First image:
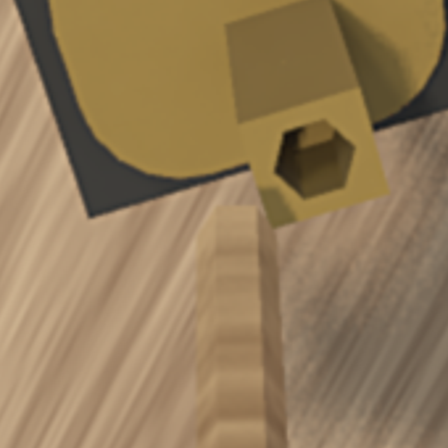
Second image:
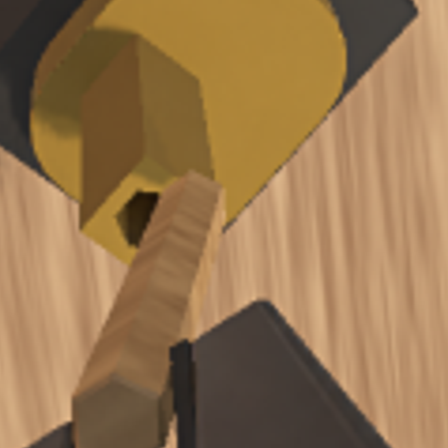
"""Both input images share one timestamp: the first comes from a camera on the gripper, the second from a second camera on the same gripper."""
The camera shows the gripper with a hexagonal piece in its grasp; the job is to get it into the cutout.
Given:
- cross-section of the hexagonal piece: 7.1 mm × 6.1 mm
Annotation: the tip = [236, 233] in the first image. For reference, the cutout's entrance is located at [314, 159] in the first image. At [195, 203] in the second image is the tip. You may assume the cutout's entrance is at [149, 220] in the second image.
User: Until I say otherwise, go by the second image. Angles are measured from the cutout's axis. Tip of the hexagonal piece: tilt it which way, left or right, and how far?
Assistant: 5.6° to the left
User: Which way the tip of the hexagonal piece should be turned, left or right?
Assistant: It should be turned to the left.
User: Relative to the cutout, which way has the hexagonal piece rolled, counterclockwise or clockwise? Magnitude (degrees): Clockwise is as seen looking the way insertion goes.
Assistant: Clockwise, 15.7°
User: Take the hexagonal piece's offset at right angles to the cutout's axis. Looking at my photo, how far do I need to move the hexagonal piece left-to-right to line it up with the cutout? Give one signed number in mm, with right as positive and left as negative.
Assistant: -5.0 mm
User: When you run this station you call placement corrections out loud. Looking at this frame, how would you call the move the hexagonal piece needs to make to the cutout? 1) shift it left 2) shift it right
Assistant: 1
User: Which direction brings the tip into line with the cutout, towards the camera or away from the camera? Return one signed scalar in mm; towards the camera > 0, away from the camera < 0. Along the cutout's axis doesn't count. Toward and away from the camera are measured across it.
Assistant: -6.6
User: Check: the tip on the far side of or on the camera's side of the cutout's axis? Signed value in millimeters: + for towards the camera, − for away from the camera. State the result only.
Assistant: 6.6
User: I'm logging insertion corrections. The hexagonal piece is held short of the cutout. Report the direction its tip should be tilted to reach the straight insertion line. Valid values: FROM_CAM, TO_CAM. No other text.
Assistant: TO_CAM
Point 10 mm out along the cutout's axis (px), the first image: [321, 189]
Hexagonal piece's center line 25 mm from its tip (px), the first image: [240, 396]
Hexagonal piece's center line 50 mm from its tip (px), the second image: [153, 322]
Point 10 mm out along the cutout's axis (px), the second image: [152, 258]
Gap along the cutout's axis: 11.7 mm
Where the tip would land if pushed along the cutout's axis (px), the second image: [189, 161]
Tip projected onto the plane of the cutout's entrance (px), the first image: [232, 195]
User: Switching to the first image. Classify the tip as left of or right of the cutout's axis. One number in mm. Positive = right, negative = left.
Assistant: -8.0
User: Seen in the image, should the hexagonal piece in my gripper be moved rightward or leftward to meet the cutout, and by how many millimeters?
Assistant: Rightward, 8.0 mm
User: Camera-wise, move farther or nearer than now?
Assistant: Nearer
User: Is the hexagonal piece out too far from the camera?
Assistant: Yes
